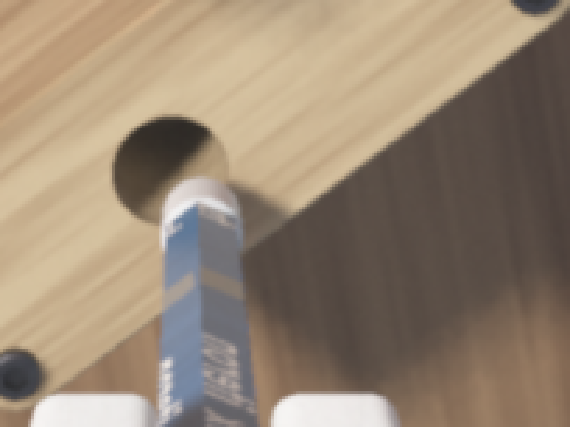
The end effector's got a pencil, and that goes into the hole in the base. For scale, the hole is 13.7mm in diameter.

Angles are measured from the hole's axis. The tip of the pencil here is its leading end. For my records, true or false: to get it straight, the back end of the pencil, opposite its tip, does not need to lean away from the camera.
False

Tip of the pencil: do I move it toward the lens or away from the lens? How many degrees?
Toward the lens, 12°

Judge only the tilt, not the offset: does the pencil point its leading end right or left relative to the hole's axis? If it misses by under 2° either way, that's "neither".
Right

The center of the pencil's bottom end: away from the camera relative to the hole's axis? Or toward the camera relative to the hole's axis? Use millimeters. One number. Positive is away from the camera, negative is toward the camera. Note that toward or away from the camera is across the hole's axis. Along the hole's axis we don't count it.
3.5

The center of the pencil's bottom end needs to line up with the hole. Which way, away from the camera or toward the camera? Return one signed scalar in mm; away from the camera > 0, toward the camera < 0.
-3.5

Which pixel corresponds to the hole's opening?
(170, 171)

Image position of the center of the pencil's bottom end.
(201, 214)

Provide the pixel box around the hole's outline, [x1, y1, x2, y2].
[111, 115, 229, 226]

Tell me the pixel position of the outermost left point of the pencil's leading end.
(172, 219)

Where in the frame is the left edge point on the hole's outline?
(112, 183)

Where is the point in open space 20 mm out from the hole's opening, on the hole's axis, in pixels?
(185, 249)

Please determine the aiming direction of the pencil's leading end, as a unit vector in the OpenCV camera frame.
[0.00, 0.00, 1.00]

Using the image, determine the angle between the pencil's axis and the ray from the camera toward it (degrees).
14°

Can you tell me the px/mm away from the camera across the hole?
8.1

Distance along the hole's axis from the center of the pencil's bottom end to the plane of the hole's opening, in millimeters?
5.3 mm

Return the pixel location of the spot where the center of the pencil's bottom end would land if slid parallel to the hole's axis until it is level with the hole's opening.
(197, 194)
